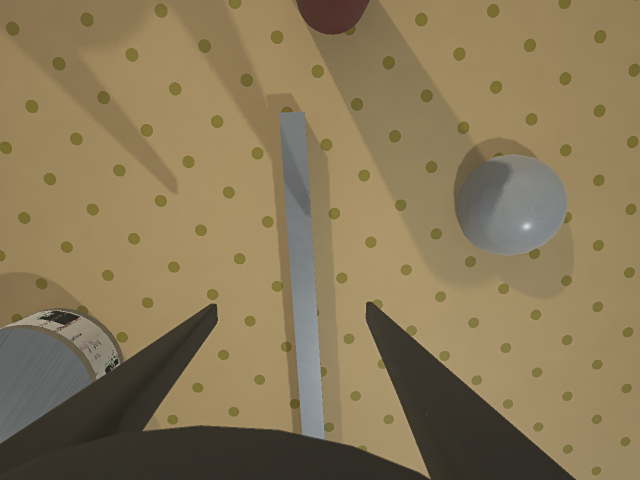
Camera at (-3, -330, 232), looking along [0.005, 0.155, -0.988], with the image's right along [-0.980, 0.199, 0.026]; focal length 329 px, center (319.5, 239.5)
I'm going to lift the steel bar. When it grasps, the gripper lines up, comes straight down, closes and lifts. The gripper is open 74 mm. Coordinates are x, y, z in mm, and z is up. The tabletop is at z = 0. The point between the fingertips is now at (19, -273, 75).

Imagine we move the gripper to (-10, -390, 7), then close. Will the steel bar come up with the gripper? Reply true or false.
false

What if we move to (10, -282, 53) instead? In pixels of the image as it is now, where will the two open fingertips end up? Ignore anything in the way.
(241, 279) and (372, 278)
